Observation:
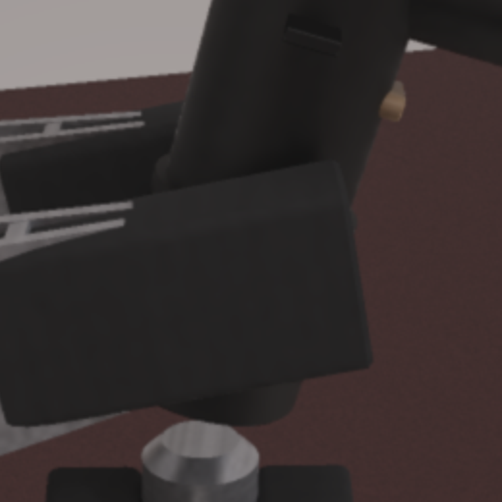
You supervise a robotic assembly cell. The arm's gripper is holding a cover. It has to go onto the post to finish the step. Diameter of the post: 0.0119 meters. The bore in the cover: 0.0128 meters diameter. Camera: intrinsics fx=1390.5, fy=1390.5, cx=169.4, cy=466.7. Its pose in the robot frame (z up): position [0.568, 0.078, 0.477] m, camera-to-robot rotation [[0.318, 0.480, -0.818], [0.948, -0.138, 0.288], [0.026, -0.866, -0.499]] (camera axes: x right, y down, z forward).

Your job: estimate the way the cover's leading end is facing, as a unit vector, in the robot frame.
[-0.09, -0.21, -0.97]

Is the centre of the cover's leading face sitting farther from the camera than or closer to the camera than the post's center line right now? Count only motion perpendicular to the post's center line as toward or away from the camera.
Closer

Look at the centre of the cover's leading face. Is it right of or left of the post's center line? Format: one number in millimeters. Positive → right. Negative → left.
0.0

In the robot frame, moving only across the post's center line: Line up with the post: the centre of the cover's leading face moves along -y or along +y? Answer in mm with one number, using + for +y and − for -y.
0.6

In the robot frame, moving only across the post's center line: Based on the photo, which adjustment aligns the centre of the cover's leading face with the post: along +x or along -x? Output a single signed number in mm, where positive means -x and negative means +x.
1.6

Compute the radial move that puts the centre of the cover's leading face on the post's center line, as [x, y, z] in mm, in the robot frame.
[-1.6, 0.6, 0.0]

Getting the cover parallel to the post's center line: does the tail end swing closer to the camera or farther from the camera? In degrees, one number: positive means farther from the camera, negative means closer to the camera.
1

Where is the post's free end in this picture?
(200, 438)

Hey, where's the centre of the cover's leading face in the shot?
(201, 376)

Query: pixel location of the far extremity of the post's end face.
(200, 420)

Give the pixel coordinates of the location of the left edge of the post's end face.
(161, 438)

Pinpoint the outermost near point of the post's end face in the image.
(200, 457)

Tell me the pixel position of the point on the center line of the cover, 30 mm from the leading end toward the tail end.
(292, 77)

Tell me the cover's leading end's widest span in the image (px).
195 px

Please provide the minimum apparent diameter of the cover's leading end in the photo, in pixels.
85 px

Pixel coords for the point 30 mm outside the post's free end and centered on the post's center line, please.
(204, 147)

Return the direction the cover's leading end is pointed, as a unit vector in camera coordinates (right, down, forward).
[-0.25, 0.83, 0.50]

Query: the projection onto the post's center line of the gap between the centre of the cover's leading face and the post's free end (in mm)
7.8 mm

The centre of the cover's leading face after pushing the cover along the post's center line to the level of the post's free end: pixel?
(200, 446)
